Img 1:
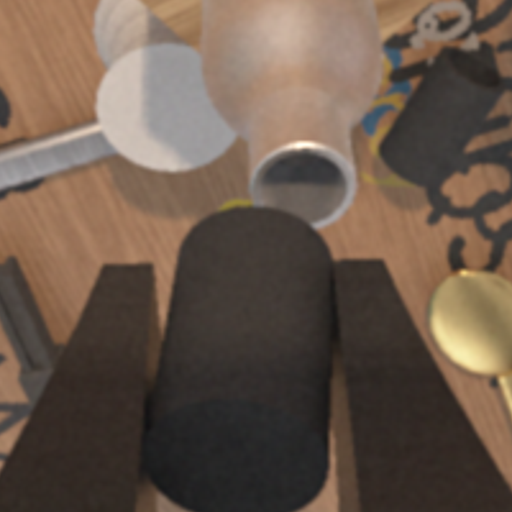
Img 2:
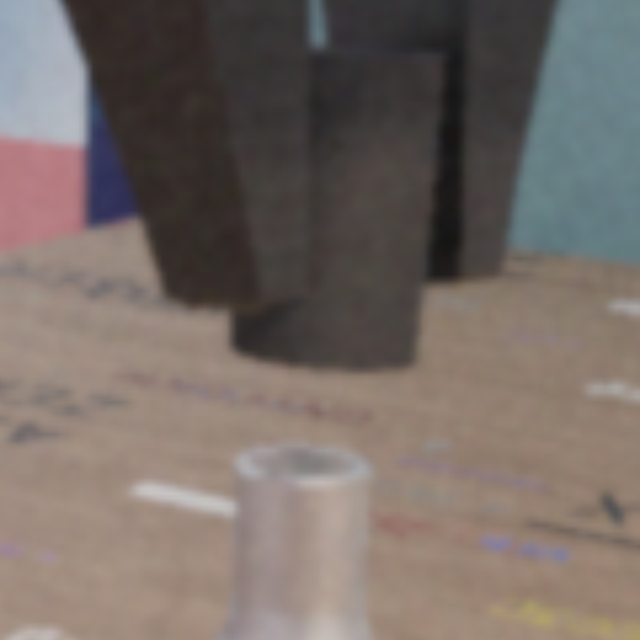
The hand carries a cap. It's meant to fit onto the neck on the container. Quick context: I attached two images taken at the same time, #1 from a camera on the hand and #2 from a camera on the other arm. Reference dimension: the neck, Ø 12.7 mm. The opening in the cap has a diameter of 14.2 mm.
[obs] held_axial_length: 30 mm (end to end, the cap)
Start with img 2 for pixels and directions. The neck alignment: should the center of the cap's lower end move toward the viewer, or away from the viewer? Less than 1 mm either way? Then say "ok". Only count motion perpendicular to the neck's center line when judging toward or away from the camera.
Toward

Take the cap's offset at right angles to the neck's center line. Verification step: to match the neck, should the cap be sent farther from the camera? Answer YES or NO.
NO

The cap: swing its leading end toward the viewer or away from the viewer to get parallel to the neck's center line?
Away

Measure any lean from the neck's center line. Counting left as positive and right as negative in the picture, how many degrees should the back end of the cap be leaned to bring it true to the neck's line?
3°

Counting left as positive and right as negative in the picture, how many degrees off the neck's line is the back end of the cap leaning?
-3°
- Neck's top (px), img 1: (303, 189)
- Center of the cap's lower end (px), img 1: (255, 266)
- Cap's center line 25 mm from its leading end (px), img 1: (239, 428)
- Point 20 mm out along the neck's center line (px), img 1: (313, 297)
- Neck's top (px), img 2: (302, 463)
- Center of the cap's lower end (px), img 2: (321, 356)
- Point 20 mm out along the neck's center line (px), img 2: (309, 258)
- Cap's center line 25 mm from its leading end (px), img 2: (342, 99)
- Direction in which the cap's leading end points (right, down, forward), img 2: [-0.05, 0.99, 0.15]
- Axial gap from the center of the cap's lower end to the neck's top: 8.8 mm
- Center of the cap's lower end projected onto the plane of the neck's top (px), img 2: (318, 443)
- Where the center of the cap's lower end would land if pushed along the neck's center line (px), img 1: (254, 221)

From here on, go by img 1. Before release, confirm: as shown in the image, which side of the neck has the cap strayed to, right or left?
Left
